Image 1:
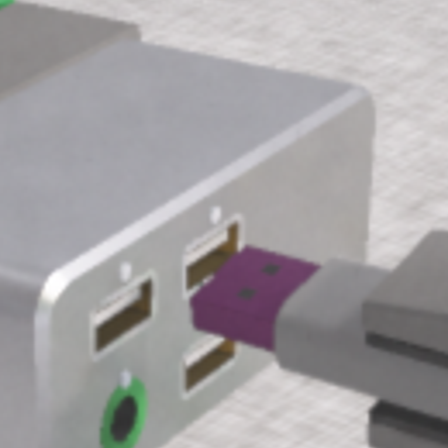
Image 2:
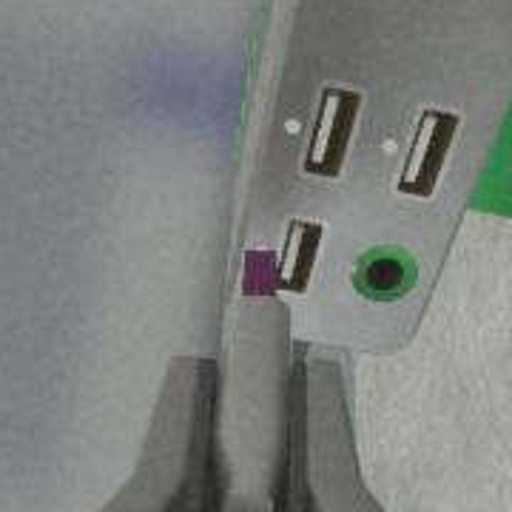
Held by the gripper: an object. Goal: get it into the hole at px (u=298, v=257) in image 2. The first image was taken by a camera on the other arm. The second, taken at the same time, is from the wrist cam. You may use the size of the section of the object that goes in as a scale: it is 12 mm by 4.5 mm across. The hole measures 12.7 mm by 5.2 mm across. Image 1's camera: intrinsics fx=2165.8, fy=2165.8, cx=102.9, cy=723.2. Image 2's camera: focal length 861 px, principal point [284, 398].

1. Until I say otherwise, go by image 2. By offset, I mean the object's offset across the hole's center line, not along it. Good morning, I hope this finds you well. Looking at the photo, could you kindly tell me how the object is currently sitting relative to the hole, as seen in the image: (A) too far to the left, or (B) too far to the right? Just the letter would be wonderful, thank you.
A
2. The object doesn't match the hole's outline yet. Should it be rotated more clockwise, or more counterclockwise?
It should be rotated more clockwise.
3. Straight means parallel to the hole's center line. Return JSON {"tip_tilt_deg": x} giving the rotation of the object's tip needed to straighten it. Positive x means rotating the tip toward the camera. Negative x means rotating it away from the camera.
{"tip_tilt_deg": -2.5}
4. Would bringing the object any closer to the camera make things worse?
Yes
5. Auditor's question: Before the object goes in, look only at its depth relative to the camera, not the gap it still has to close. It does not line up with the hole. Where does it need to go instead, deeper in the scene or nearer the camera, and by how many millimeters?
Deeper in the scene, 3 mm
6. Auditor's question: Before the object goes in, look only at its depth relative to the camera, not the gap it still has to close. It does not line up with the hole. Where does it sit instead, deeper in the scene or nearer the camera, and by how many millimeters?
Nearer the camera, 3 mm
